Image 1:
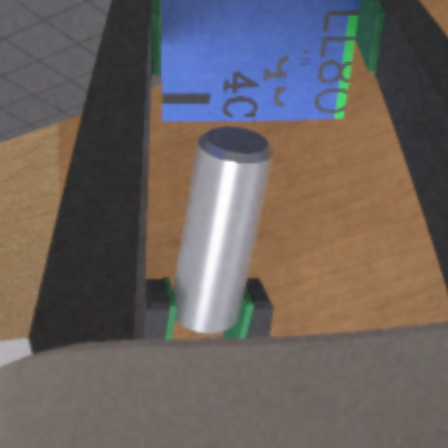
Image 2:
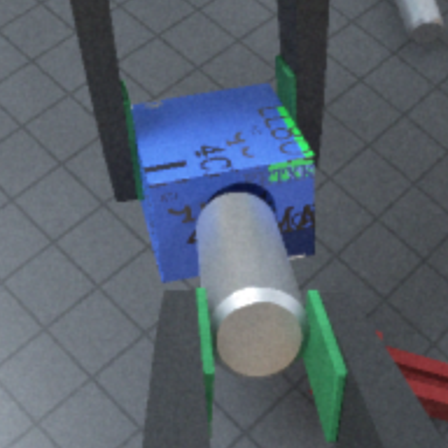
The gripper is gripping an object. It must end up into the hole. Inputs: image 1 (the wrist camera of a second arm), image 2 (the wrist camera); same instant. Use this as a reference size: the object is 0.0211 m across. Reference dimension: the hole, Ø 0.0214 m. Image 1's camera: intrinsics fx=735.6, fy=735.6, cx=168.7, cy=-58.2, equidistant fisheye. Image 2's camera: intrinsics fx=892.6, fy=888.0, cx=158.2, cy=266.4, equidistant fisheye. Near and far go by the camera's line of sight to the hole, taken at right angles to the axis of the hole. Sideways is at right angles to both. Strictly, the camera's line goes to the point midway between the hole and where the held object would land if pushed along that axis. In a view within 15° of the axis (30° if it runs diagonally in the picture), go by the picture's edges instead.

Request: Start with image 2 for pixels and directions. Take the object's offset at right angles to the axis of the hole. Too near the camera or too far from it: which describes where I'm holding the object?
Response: Too near the camera.

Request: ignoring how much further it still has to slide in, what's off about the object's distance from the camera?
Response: it's too close

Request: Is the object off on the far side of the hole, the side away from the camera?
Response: No

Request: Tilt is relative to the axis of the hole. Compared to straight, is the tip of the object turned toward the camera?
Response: No

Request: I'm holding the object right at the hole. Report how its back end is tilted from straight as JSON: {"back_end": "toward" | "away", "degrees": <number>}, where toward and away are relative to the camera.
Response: {"back_end": "toward", "degrees": 15}

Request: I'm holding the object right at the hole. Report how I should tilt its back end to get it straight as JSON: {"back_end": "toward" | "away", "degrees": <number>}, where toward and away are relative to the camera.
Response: {"back_end": "away", "degrees": 15}

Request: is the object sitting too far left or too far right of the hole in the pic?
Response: too far left

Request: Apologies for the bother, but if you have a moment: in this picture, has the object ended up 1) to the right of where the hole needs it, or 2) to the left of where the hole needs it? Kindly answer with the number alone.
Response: 2

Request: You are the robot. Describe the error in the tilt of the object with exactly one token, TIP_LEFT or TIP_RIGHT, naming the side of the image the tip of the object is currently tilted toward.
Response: TIP_RIGHT
